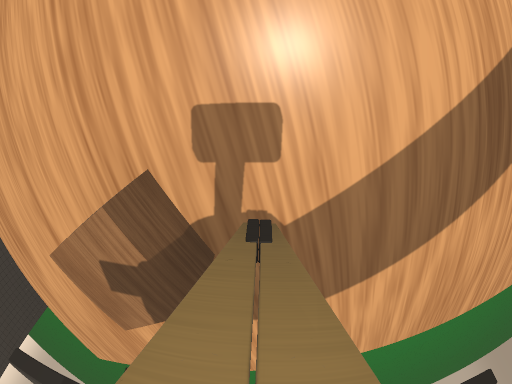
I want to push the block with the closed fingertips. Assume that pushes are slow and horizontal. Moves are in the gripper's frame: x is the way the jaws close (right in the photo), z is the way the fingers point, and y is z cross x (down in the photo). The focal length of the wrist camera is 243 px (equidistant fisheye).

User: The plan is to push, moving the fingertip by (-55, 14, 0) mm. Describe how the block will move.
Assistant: It slides along with almost no turn.
